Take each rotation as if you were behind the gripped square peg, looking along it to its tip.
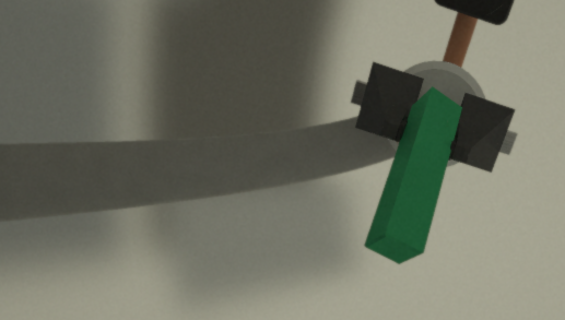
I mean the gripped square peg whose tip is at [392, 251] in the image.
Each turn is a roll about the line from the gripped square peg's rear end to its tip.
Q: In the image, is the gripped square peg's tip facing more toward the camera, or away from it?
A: Toward

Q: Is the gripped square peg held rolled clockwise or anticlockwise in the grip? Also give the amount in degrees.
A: Anticlockwise, 23.1 degrees

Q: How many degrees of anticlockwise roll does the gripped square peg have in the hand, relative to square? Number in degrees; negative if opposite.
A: 23.1
